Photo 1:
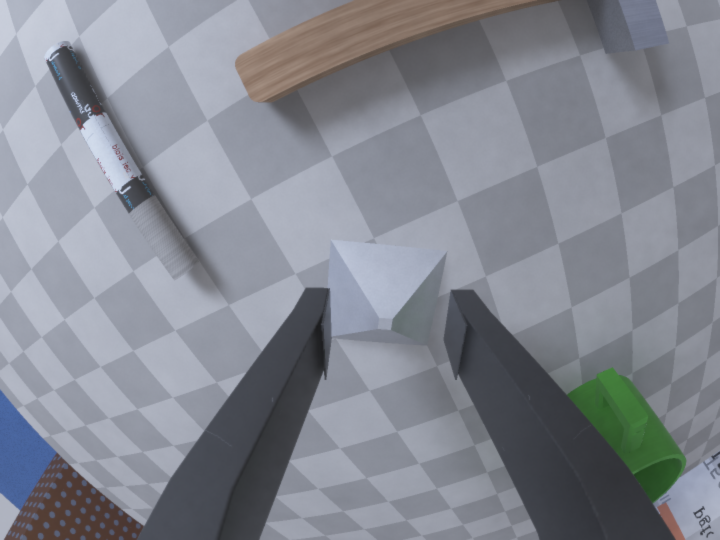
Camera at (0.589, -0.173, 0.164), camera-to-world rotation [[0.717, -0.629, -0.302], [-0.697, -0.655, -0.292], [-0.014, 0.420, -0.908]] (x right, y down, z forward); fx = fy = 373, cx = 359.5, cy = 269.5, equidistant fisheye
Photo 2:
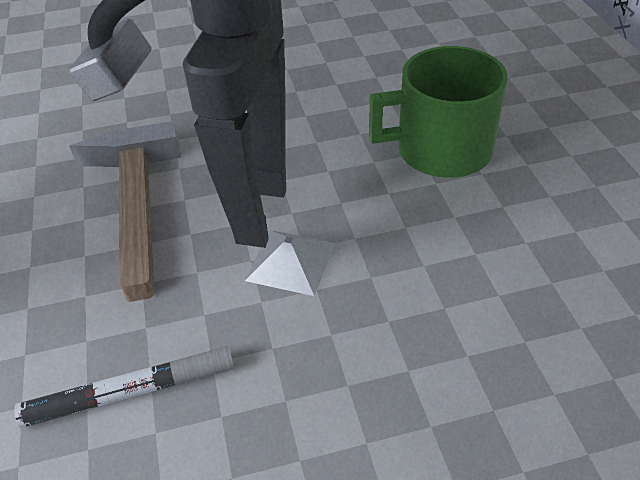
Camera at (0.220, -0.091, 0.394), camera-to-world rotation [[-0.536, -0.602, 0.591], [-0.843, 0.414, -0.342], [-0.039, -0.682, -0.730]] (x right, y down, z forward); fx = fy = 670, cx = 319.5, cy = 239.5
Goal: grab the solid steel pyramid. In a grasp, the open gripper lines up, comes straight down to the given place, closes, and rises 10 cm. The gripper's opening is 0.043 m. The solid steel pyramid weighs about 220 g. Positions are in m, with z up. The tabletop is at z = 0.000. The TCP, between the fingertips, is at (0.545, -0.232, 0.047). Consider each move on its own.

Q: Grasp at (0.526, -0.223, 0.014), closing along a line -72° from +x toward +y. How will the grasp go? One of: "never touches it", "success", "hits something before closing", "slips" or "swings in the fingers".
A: hits something before closing

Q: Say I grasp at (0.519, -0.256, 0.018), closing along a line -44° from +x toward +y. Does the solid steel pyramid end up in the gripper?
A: No
